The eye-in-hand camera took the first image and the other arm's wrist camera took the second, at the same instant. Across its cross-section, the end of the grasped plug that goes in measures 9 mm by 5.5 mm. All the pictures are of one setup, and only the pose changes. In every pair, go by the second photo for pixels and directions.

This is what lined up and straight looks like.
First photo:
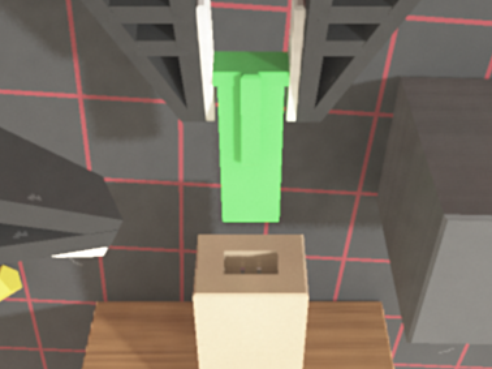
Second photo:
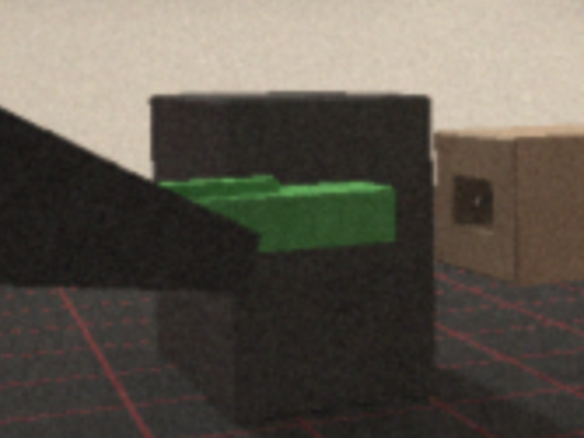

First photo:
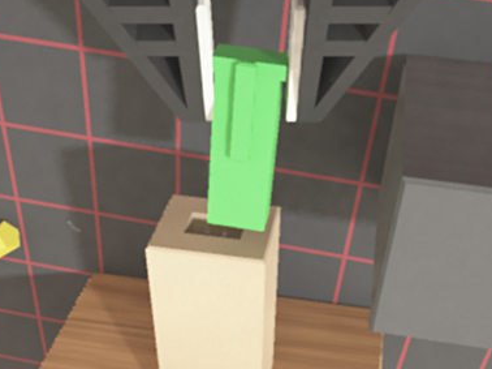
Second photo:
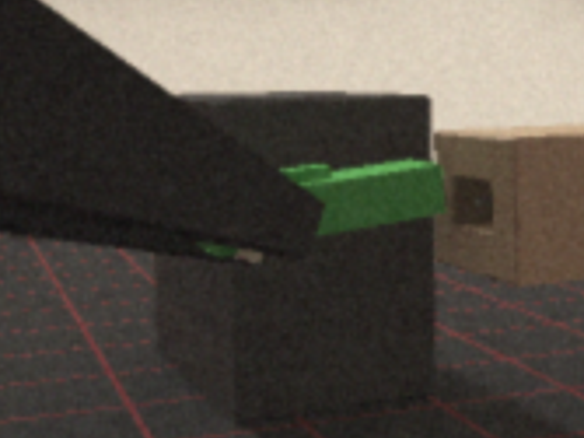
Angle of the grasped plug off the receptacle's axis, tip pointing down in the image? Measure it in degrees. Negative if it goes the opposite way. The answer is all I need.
-5
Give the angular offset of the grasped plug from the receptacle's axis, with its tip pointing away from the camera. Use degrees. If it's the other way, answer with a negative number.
-4
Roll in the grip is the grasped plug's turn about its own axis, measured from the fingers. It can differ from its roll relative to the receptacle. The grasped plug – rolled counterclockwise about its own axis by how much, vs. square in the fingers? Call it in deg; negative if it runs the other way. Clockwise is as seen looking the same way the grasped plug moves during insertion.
-9
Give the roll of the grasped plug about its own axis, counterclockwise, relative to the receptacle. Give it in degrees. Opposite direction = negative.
1
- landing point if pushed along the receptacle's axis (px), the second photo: (454, 183)

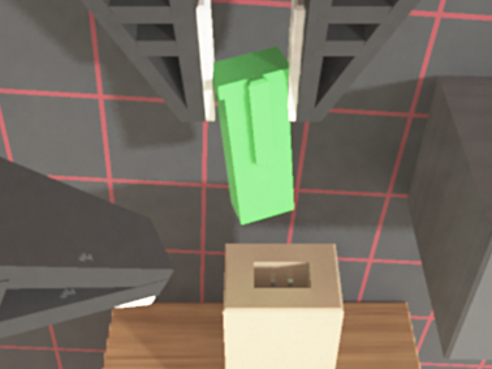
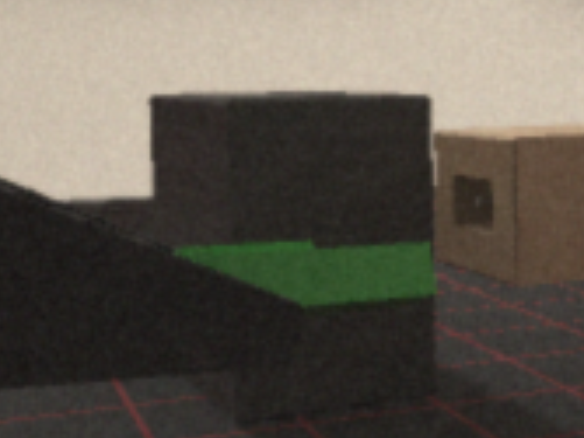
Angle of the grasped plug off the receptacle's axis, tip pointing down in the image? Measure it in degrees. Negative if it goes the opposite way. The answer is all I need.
1
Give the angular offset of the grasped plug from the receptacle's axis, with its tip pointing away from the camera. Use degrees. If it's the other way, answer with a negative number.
5
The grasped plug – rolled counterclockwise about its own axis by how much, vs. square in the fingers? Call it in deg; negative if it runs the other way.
18
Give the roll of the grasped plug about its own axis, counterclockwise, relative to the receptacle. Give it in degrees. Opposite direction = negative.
18
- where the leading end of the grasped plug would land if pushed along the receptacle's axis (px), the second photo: (486, 268)

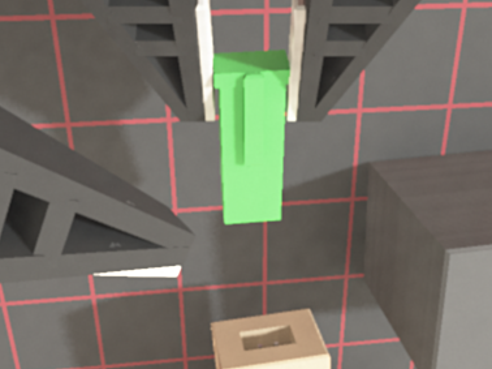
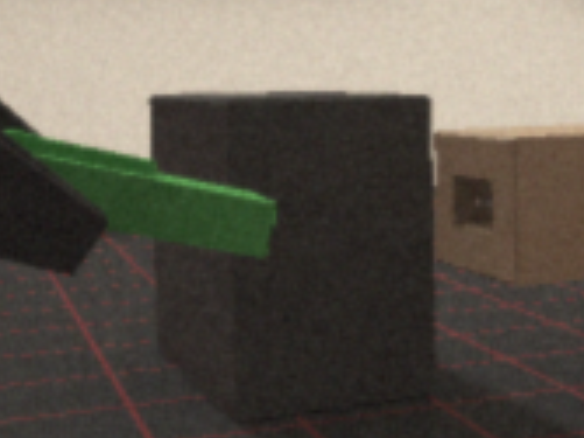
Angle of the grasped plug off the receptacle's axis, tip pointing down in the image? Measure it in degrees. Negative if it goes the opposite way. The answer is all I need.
15
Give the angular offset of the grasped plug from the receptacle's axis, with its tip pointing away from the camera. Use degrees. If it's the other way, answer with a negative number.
0
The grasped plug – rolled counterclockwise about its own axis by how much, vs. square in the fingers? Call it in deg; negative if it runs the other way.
7
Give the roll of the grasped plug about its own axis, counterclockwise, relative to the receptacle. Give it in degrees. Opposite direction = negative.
-2
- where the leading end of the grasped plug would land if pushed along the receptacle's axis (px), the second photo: (477, 208)
